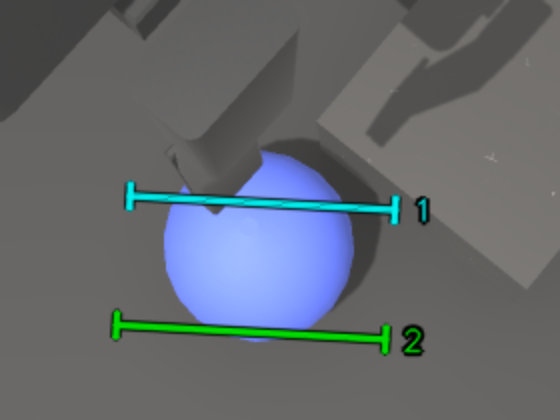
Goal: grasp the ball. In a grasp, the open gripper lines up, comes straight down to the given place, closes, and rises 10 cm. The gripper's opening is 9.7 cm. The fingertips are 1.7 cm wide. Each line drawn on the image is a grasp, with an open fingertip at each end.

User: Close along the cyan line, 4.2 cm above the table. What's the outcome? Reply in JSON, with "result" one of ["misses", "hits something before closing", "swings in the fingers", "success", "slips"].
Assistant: {"result": "success"}
